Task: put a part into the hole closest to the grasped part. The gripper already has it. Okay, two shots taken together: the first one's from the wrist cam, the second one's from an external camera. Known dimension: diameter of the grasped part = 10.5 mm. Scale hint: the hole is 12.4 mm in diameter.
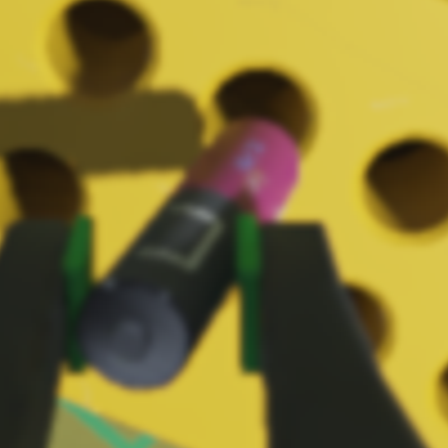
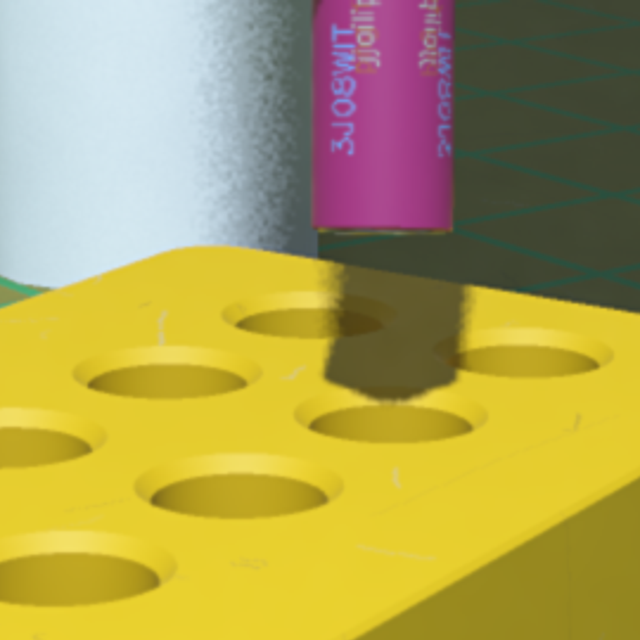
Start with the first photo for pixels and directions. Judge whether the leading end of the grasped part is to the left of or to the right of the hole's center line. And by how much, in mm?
left, 0.8 mm
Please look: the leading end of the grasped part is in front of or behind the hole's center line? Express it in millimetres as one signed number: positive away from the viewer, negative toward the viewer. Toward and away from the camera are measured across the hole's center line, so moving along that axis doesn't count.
0.8
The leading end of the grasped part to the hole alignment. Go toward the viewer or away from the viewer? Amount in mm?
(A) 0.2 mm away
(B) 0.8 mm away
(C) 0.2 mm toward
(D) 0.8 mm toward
D
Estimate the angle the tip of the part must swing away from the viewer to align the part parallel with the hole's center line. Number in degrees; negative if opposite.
1
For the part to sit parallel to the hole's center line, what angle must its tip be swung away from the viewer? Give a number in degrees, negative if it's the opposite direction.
1
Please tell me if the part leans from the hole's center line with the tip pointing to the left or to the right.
right
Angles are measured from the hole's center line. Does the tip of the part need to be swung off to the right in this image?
No.
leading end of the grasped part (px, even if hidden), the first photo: [254, 164]
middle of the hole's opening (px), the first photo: [258, 120]
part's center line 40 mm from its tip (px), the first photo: [146, 317]
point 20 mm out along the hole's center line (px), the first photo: [262, 174]
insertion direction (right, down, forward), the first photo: [-0.01, -0.31, 0.95]
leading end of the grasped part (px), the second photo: [382, 233]
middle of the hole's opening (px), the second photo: [391, 414]
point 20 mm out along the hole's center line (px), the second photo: [392, 154]
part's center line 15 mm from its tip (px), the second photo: [383, 29]
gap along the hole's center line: 13.8 mm
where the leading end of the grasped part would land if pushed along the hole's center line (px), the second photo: [381, 411]
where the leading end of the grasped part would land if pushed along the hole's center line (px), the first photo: [252, 127]
